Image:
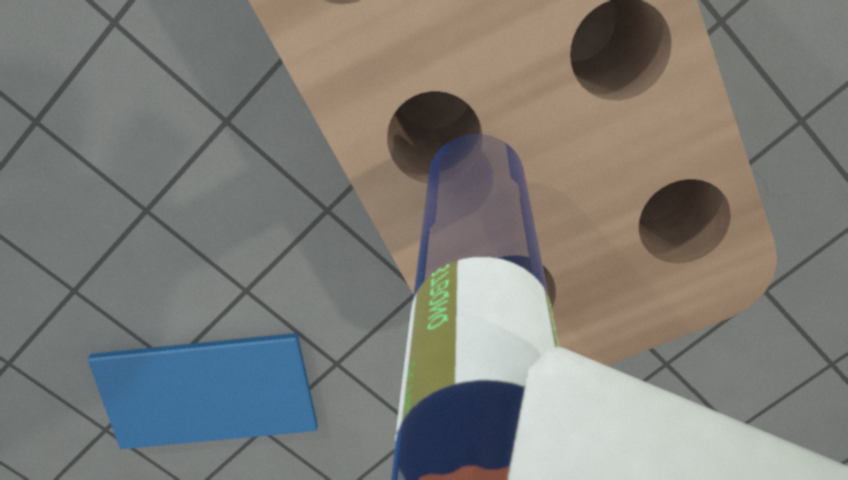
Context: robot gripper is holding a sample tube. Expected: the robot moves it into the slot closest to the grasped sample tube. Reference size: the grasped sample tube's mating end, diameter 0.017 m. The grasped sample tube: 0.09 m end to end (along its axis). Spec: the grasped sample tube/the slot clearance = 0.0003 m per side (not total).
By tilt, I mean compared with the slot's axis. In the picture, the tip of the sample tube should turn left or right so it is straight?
left

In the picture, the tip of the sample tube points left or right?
right

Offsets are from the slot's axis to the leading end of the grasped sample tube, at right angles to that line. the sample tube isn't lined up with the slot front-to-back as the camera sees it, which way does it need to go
forward, toward the camera

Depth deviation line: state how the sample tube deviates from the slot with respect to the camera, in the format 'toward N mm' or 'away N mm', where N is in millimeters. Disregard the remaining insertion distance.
away 6 mm

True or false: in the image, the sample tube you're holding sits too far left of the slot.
False

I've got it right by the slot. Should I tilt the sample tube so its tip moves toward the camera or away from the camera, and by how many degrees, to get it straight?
Tip away from the camera, 3.3°

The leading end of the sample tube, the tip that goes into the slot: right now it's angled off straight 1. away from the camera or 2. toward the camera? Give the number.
2
